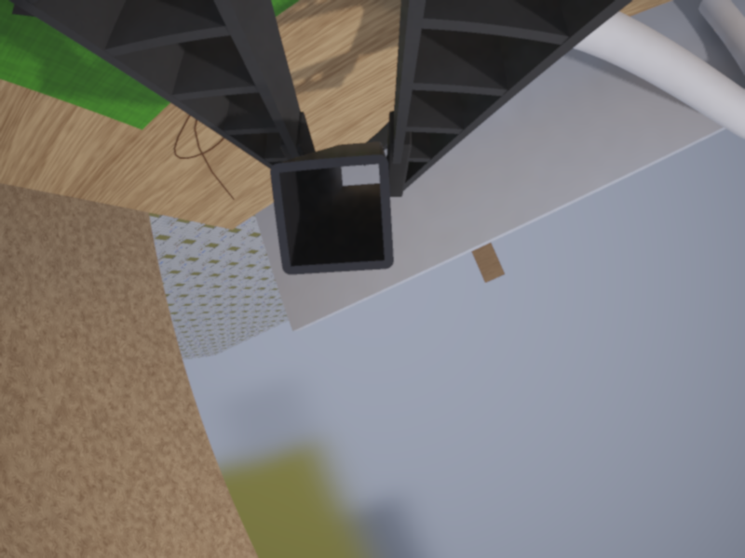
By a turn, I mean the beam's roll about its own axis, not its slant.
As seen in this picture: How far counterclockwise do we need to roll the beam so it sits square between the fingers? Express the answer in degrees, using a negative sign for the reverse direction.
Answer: -5
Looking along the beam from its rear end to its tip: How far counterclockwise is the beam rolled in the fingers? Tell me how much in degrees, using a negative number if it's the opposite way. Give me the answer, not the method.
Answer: 5
